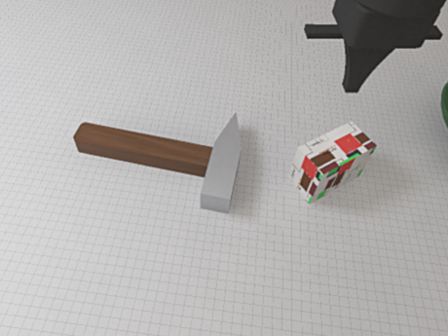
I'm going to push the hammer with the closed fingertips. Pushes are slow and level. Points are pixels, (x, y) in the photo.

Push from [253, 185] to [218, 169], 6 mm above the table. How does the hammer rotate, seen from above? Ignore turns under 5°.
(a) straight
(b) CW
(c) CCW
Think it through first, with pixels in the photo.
In the photo, it goes mostly left.
The center of mass is at [217, 165]. Projected to the push's height, it's at [216, 169].
The push's line passes through the center of mass.
Pushing left, through the center of mass, slides it with almost no turn.
Answer: a
